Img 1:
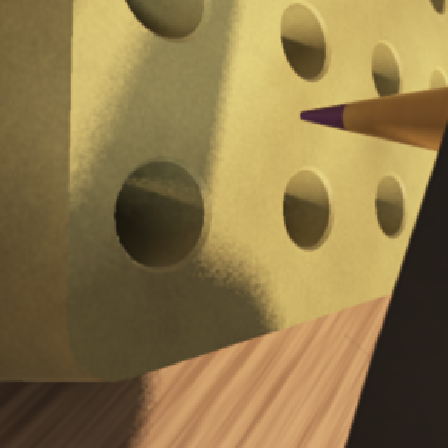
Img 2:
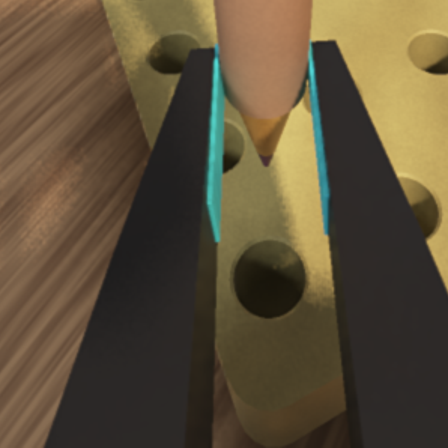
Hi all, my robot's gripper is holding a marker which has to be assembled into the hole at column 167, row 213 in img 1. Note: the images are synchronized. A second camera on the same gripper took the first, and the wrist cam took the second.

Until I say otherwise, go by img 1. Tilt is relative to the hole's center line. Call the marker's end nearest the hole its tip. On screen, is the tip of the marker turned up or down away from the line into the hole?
up
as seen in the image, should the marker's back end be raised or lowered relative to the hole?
it should be raised.
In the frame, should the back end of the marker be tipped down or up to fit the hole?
up
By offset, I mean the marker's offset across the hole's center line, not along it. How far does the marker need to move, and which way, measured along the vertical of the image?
13.1 mm toward the bottom
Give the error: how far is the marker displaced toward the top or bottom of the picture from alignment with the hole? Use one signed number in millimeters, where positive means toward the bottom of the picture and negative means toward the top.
-13.1 mm
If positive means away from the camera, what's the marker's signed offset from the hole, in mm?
+7.9 mm
